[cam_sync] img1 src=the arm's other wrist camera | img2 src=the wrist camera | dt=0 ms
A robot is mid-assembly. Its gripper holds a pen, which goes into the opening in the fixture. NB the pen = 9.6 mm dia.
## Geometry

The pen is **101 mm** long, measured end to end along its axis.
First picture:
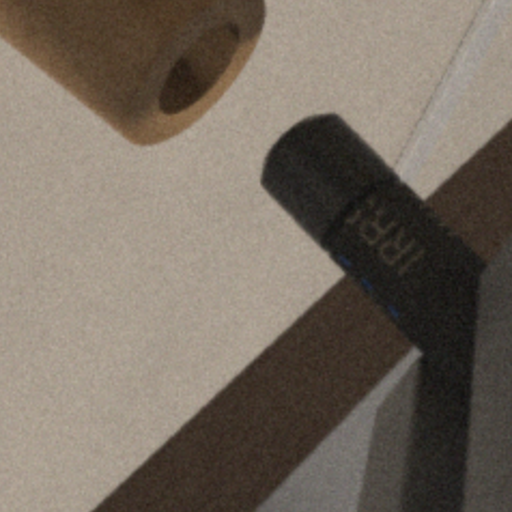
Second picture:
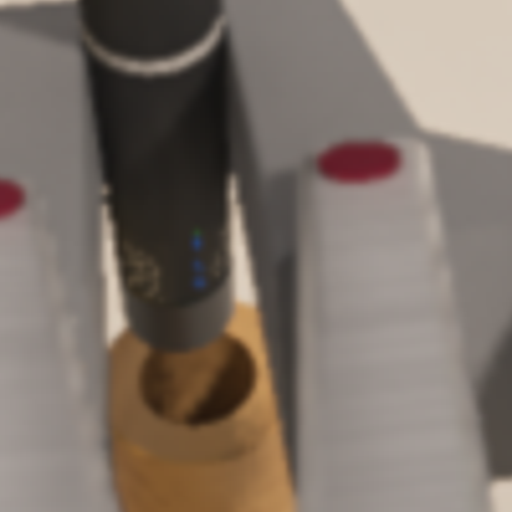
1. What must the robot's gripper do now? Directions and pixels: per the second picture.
Tilt the pen's rear end 3° left and 7° away from the camera, pivoting on its leading end. Move the pen 0.6 mm away from the camera. Then push it straight in.
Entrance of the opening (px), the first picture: x=200, y=69
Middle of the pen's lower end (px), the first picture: x=294, y=144
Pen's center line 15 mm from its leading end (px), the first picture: x=405, y=258
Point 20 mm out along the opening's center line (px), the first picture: x=364, y=199
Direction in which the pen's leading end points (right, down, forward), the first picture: [-0.70, -0.68, 0.22]
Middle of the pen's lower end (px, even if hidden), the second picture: x=179, y=308
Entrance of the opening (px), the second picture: x=197, y=376
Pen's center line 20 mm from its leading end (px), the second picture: x=167, y=185
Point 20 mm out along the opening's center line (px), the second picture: x=170, y=245
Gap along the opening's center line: 11.9 mm
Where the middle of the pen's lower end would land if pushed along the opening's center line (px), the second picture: x=194, y=383
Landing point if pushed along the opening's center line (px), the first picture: x=197, y=67
